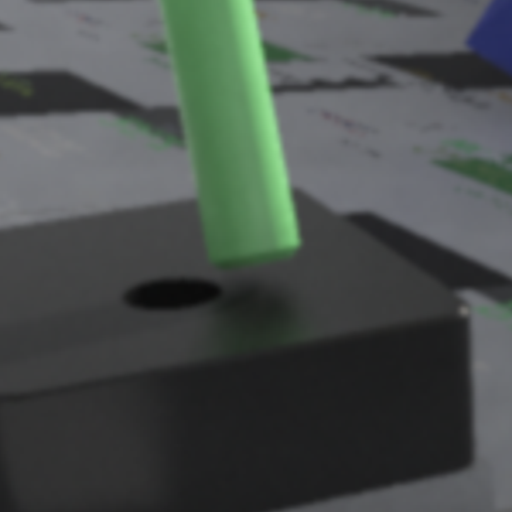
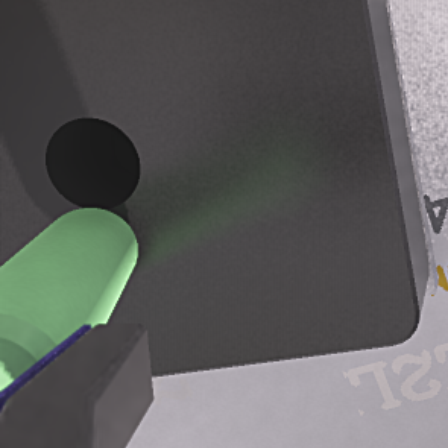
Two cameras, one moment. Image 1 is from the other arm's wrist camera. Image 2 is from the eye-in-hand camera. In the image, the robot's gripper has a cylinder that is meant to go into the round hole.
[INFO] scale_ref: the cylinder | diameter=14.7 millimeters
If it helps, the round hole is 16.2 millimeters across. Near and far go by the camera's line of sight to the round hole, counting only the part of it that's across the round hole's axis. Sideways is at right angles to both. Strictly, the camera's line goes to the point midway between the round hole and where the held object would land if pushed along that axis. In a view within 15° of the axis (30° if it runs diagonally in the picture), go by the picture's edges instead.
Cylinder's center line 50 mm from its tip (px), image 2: (17, 344)
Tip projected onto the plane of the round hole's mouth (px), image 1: (257, 283)
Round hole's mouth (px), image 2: (93, 164)
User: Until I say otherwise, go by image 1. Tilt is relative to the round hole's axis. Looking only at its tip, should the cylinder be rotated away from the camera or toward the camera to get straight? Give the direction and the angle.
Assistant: Away from the camera, 17°
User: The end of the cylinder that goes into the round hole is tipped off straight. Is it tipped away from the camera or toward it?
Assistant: toward
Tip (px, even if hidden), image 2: (92, 248)
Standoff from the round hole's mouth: 3.4 mm
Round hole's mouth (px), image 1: (172, 293)
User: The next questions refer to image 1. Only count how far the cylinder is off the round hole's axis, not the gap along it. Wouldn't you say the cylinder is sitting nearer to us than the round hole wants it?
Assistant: No
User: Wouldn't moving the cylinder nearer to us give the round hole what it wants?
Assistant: Yes
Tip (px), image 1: (256, 263)
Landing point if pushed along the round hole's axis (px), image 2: (101, 242)
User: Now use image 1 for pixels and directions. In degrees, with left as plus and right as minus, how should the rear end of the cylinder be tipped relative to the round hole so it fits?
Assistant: -7°
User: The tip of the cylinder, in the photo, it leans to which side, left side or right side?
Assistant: right
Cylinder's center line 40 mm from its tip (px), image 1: (209, 21)
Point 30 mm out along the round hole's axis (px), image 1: (160, 112)
